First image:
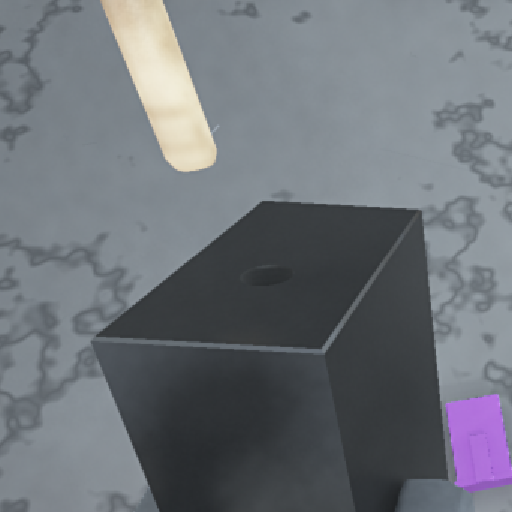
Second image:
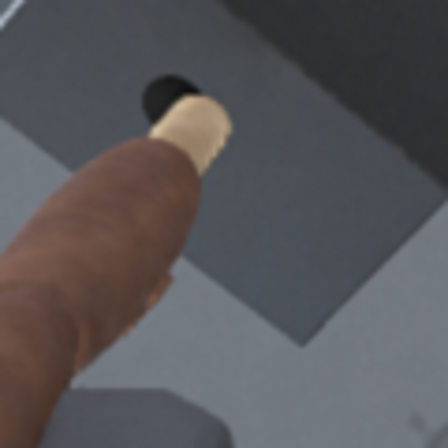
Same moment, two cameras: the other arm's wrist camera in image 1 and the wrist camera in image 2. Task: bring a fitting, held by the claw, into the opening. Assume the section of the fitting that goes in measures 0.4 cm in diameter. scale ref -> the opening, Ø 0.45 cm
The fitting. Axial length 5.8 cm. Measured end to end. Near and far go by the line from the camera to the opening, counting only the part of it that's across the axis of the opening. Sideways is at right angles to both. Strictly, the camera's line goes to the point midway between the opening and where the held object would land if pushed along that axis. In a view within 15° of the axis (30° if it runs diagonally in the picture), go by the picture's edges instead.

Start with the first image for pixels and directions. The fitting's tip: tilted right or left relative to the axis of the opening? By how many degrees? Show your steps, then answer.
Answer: Tip at [195, 164]
10 mm back along its center line: [144, 33]
If it were straight, that would be at [159, 32]
The difference has a component of 15.3 px left
At about 14.87 px/mm, that's 15.3 / 14.87 = 1.0 mm
Its tail end leans asin(1.0 / 10) = 6° that way, so its tip points right
So: right, 6°

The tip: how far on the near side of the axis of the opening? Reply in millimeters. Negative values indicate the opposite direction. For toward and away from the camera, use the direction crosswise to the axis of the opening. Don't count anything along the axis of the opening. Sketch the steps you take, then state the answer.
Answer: The first image: tip at [195, 164], opening at [267, 275]
The second image: tip at [202, 121], opening at [173, 104]
Let g be the gap along the axis, d the offset away from the first image's camera, and s the offset to the right in the first image
s ≈ -3.4 mm
In the first image it looks 9.8 mm out along the axis: 0.92 g + 0.39 d + 0.01 s = 9.8
In the second image it looks 2.1 mm across the axis (right is positive): 0.94 d + 0.34 s = 2.1
Solving: g = 9.2 mm, d = 3.5 mm
So: -3.5
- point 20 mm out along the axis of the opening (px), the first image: [208, 25]
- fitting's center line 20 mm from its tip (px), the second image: [122, 220]
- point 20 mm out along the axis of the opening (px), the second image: [98, 224]
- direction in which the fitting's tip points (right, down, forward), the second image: [-0.02, -0.33, 0.94]
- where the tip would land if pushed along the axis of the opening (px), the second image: [230, 73]
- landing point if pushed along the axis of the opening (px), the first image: [222, 265]

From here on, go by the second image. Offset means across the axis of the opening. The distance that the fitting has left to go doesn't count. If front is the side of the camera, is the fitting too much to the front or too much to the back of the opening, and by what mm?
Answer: Too much to the front, 4.4 mm.

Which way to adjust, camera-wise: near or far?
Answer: Far.
